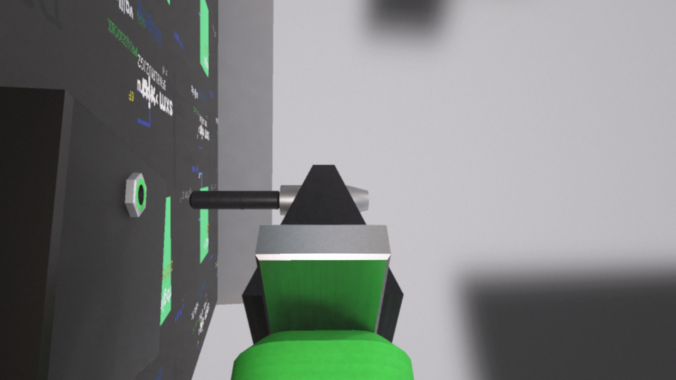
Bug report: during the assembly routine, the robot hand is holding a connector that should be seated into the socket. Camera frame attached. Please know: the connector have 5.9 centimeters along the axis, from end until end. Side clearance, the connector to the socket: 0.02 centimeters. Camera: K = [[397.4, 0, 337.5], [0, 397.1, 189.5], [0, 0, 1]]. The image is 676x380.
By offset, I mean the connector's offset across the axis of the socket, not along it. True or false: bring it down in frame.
False

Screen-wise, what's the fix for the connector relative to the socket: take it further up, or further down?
Take it further up on the screen.

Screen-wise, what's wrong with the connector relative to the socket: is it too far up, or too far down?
It's too far down on the screen.

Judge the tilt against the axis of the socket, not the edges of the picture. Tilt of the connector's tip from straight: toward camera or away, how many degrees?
Away, 9°

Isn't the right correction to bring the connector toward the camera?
Yes
